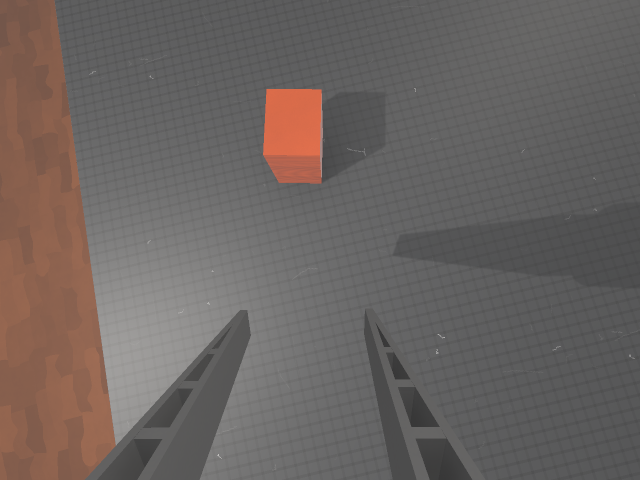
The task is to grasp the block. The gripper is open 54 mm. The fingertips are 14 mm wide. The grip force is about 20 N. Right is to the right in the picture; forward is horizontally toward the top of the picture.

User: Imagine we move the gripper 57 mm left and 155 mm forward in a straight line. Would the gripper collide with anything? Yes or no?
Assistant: No
